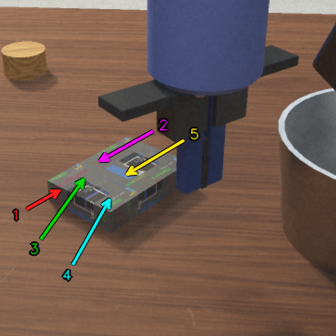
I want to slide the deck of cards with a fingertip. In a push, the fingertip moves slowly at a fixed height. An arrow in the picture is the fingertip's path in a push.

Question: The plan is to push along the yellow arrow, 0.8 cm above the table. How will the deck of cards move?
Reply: It slides along with almost no turn.
